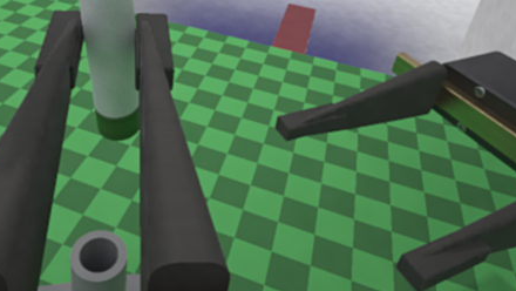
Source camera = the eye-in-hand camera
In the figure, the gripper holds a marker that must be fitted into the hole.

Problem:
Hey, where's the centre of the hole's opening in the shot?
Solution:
(98,254)
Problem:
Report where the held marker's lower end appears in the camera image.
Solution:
(119,125)
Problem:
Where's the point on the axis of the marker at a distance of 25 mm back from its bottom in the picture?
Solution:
(113,71)
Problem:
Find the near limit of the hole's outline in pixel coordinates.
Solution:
(98,272)
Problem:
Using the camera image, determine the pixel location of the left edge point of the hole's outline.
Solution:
(79,255)
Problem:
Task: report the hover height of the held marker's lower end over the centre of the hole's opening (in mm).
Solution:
62.9
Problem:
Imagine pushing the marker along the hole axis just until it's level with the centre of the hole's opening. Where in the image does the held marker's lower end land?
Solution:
(116,245)
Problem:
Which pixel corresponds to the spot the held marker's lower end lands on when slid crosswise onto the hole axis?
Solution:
(98,133)
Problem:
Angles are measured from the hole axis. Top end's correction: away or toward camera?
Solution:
away
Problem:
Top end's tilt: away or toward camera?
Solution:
toward
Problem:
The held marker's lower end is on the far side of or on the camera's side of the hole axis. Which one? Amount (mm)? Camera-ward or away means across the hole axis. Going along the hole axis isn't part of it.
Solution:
3.5 mm to the far side
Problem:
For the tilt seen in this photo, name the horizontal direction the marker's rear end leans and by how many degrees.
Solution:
Left, 5°
